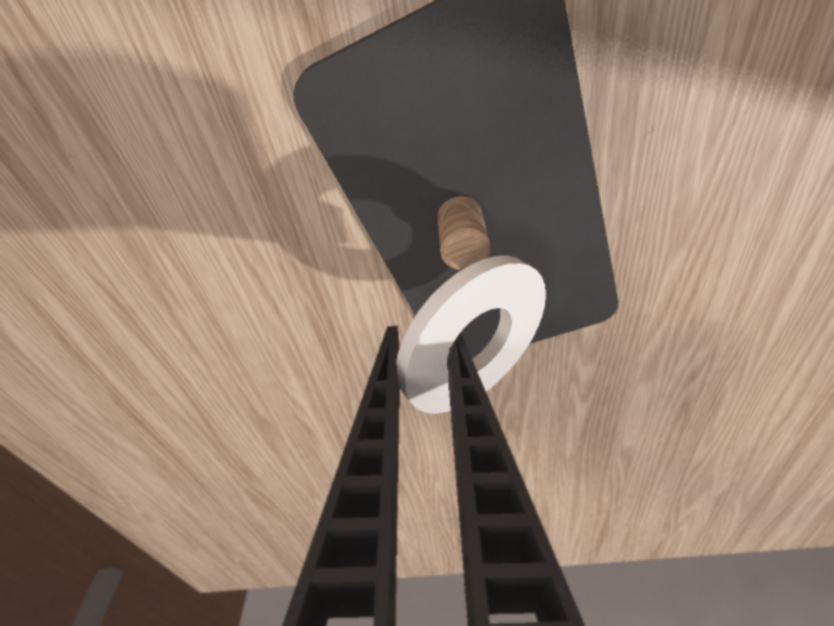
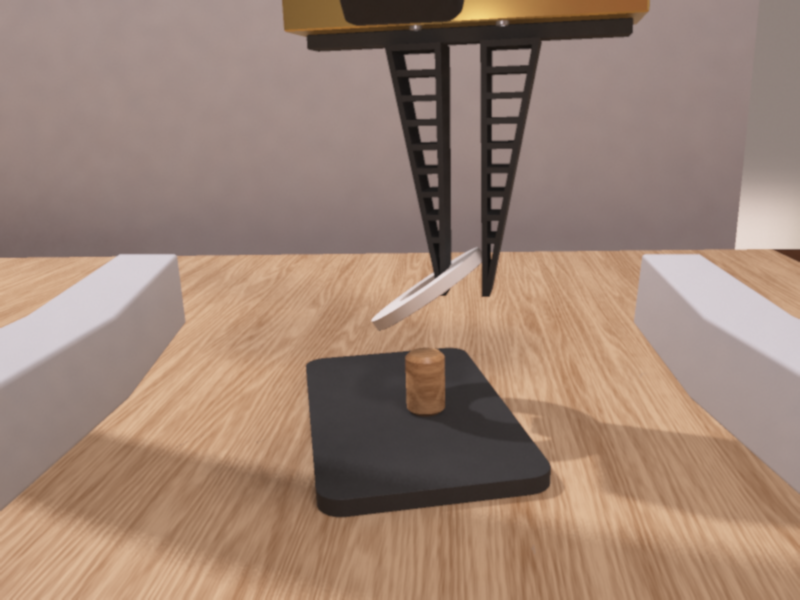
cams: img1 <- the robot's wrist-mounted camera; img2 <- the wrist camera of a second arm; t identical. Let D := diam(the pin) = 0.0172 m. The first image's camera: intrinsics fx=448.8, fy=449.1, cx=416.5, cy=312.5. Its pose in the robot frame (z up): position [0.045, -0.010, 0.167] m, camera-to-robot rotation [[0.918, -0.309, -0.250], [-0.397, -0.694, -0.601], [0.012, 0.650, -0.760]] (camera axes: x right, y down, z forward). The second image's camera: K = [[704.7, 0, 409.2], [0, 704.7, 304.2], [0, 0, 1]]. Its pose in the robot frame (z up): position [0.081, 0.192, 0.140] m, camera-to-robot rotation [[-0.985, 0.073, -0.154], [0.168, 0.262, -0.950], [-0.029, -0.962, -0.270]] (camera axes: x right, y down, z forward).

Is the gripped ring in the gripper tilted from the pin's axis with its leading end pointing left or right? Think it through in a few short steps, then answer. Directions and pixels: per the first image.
Leading end at [469, 334]
10 mm back along its center line: [489, 352]
If it were straight, that would be at [472, 356]
The difference has a component of 17.4 px right
At about 3.17 px/mm, that's 17.4 / 3.17 = 5.5 mm
Its back end leans asin(5.5 / 10) = 33° that way, so its leading end points left
Answer: left
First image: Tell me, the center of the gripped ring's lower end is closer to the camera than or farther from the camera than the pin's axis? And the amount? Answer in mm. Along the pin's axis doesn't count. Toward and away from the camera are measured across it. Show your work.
The first image: leading end at [469, 334], pin at [465, 253]
The second image: leading end at [431, 293], pin at [424, 352]
Let g be the gap along the axis, d the offset away from the first image's camera, and s the offset to the right in the first image
s ≈ -3.1 mm
In the first image it looks 26.7 mm out along the axis: 0.55 g + 0.83 d + 0.01 s = 26.7
In the second image it looks 26.6 mm out along the axis: 0.94 g + 0.34 d + 0.01 s = 26.6
Solving: g = 21.9 mm, d = 17.7 mm
Answer: farther, 17.7 mm
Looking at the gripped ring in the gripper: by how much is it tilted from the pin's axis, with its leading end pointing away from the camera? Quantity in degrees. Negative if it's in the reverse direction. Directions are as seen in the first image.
-8
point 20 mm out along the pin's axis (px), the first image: [472, 288]
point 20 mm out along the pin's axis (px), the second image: [423, 308]
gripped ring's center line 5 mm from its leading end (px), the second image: [425, 284]
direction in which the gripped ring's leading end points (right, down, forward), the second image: [0.57, 0.82, 0.09]
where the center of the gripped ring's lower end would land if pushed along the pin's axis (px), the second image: [432, 339]
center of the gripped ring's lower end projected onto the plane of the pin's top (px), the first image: [463, 293]
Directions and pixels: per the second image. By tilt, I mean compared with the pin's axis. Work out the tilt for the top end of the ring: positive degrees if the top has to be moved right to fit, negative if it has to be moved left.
+33°
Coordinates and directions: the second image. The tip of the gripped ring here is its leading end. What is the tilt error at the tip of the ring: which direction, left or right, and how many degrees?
Right, 33°
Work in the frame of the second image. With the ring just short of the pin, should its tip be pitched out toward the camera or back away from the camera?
Back away from the camera
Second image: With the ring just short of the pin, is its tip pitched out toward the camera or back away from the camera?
Out toward the camera
